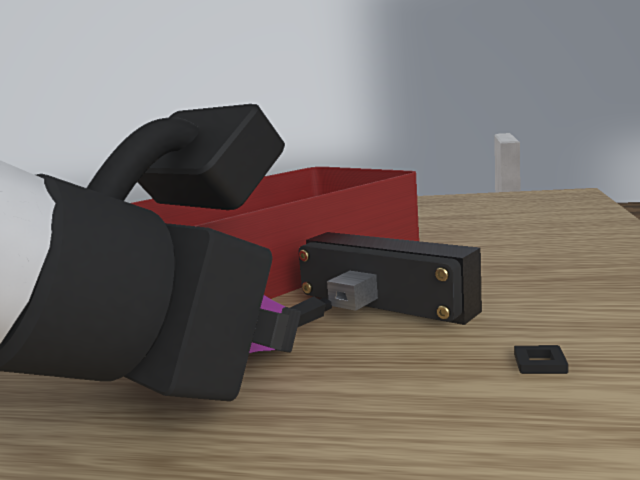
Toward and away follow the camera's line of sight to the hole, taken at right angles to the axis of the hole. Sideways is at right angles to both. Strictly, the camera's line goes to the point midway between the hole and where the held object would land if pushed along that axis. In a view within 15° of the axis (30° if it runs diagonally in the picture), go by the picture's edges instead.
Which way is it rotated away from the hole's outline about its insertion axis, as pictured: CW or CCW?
CW

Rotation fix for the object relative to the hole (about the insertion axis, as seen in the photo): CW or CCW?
CCW

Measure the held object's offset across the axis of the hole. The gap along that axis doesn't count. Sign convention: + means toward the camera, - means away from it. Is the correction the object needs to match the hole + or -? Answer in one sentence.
The correction is +.

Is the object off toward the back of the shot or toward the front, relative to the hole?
Toward the back

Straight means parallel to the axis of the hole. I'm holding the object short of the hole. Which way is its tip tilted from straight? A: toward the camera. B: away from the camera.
A

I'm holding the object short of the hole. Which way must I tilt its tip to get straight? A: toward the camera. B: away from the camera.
B

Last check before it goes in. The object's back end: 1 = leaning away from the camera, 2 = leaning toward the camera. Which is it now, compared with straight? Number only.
1
